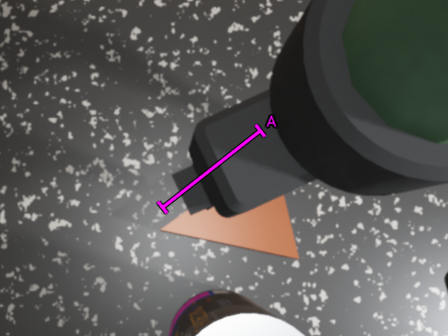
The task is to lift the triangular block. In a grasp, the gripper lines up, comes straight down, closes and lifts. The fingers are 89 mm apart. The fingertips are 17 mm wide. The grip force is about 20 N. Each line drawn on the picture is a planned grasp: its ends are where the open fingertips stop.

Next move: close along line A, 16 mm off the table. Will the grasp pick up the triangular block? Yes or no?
No
